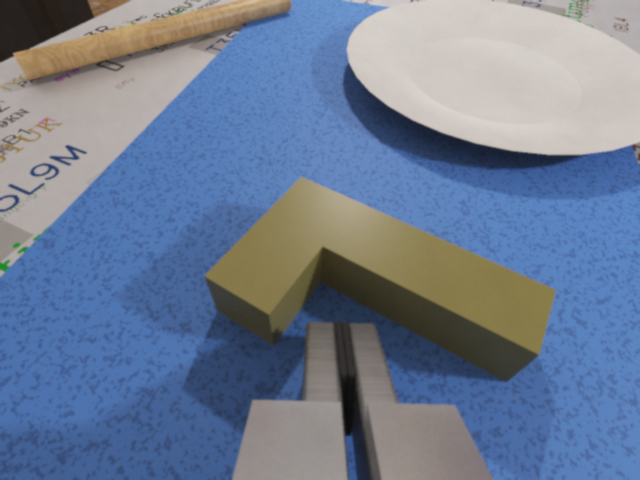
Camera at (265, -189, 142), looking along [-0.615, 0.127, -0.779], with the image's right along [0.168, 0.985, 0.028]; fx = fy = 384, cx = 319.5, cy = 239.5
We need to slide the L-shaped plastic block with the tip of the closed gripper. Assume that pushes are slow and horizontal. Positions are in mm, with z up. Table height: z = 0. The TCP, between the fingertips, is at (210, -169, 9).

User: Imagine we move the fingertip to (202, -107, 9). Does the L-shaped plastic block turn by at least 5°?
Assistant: Yes.
